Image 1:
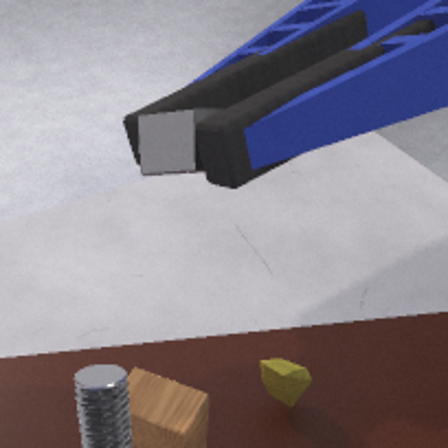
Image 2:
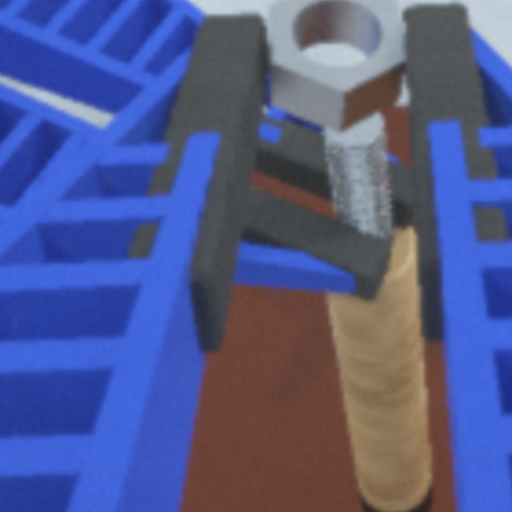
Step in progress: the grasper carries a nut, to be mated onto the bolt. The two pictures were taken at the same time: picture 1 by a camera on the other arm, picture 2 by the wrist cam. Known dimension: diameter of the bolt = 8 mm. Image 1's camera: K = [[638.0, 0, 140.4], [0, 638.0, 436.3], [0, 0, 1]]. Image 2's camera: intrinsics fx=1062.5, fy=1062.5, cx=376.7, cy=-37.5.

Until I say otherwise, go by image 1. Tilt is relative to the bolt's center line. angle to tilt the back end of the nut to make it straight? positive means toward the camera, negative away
+9°
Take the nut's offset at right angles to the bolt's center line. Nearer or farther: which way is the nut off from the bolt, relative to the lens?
Farther
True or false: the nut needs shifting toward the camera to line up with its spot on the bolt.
True
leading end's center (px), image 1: [190, 173]
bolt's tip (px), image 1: [100, 374]
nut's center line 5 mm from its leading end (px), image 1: [188, 130]
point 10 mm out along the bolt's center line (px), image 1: [93, 308]
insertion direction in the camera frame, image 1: [0.06, 0.85, 0.52]
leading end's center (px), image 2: [333, 75]
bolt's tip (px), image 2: [353, 123]
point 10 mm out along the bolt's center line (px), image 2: [347, 69]
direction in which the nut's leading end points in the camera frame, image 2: [-0.09, 0.71, 0.70]
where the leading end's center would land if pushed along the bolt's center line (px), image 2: [352, 223]
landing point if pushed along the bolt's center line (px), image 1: [193, 351]
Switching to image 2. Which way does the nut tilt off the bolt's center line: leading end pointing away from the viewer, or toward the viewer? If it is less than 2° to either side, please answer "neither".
away
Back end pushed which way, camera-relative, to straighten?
Away from the camera.
